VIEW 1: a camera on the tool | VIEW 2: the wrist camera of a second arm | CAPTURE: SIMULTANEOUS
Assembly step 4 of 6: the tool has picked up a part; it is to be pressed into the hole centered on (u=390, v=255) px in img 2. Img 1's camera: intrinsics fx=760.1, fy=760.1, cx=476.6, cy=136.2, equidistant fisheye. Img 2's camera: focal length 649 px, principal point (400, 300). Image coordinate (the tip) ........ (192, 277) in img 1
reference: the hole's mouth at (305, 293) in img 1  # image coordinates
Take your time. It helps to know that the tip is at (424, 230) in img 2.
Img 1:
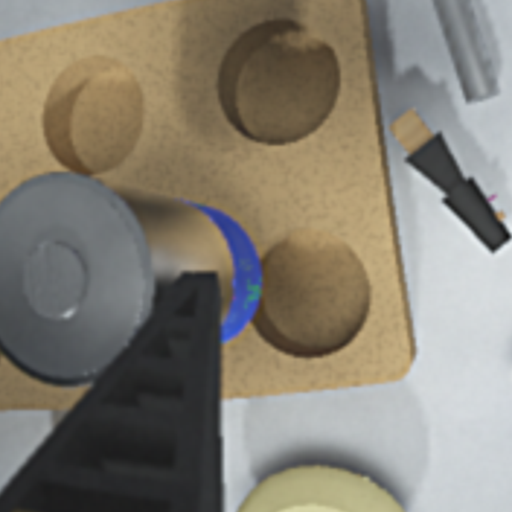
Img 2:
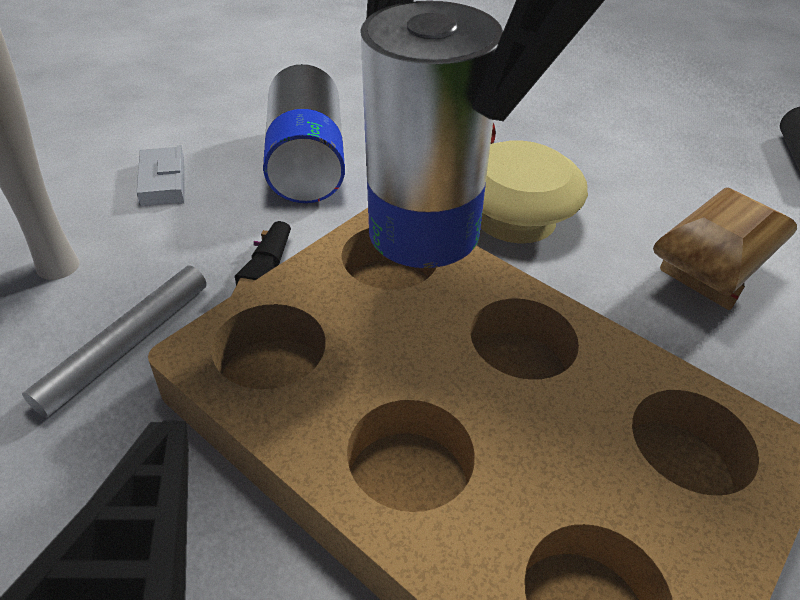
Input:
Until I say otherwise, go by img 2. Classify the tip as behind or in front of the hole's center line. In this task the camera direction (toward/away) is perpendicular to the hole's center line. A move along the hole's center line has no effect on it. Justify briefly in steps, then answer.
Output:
Img 2: tip at (424, 230), hole at (390, 255)
Img 1: tip at (192, 277), hole at (305, 293)
Let g be the gap along the axis, d the offset away from img 2's camera, and s the offset to the right in img 2
s ≈ 10.4 mm
In img 2 it looks 7.9 mm out along the axis: 0.75 g + 0.66 d - 0.02 s = 7.9
In img 1 it looks -12.9 mm across the axis (down is positive): 0.92 d + 0.39 s = -12.9
Solving: g = 27.0 mm, d = -18.4 mm
Answer: In front

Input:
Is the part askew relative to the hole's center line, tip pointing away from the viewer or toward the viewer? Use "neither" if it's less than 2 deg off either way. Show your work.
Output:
If it were straight, the part would be seen about 51° from end-on
It's seen about 50° from end-on
Its back end leans 51 - 50 = 1° toward the viewer, so its tip points away from the viewer
Answer: neither

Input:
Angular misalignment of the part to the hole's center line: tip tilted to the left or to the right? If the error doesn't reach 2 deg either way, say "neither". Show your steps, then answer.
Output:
Tip at (424, 230)
50 mm back along its center line: (430, 73)
If it were straight, that would be at (439, 71)
The difference has a component of 9.3 px to the left
At about 4.1 px/mm, that's 9.3 / 4.1 = 2.3 mm
Its back end leans asin(2.3 / 50) = 3° that way, so its tip points to the right
Answer: Right

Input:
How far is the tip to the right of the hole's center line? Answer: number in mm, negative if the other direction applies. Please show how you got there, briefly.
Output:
Tip at (424, 230), hole at (390, 255)
Gap along the axis ≈ 26.9 mm
Pushed straight in, it lands at (418, 294)
Its miss has a component of 30.7 px to the right
Scale that way ≈ 2.96 px/mm
Offset = 30.7 / 2.96 = 10.4 mm
Answer: 10.4
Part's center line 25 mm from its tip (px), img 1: (149, 278)
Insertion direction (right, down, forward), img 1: [0.00, 0.11, 0.99]
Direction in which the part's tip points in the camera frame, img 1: [-0.02, 0.17, 0.99]
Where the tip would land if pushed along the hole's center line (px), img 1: (229, 270)

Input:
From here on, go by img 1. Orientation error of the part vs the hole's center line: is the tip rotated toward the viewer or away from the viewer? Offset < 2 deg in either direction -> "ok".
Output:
ok
